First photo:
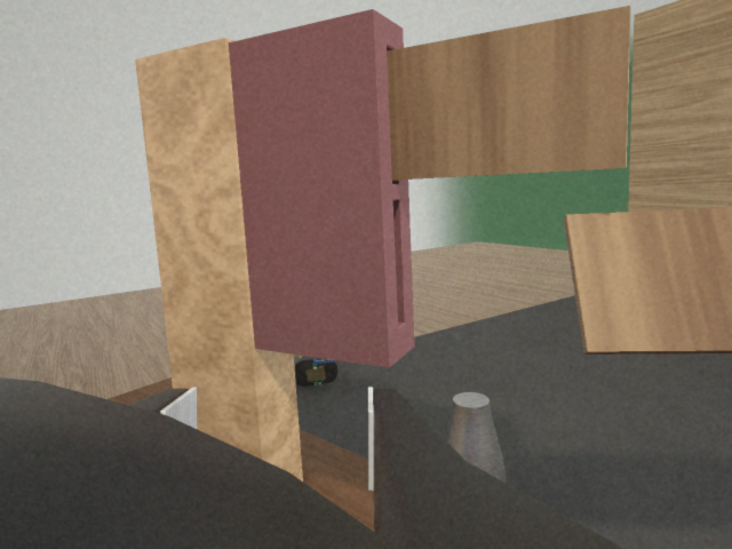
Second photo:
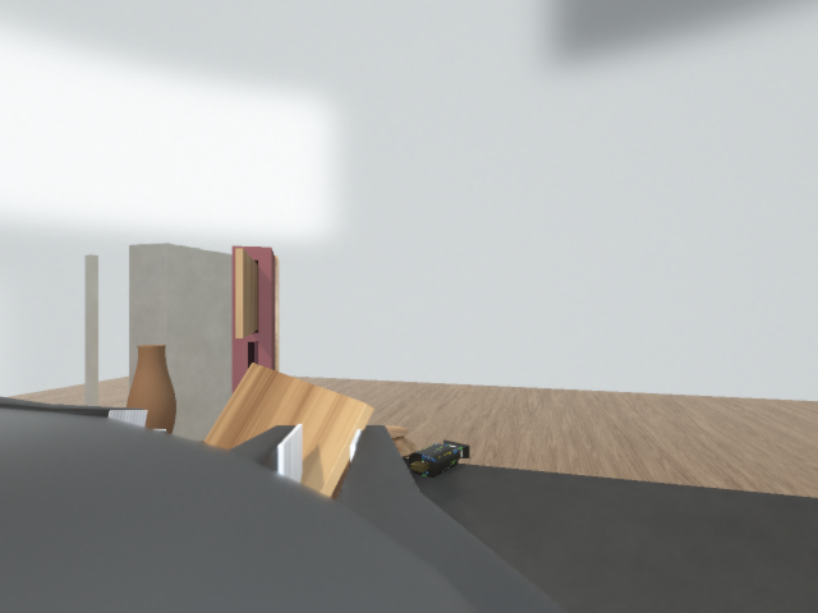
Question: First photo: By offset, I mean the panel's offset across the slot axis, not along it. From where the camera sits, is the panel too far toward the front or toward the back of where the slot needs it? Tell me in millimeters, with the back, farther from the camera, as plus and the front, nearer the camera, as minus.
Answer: -3.5 mm
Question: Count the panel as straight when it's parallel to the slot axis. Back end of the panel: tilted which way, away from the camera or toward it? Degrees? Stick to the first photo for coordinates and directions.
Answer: Away from the camera, 20°
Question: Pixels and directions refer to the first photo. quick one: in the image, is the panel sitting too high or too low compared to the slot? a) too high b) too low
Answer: b
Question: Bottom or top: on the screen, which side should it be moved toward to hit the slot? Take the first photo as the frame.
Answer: top
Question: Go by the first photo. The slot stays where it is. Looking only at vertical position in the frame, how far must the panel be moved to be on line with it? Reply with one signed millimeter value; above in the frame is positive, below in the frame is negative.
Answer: +2.9 mm
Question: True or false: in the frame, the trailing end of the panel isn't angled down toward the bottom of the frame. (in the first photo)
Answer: True
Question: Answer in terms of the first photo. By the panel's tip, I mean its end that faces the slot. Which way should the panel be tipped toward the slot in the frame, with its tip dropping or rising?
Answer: rising
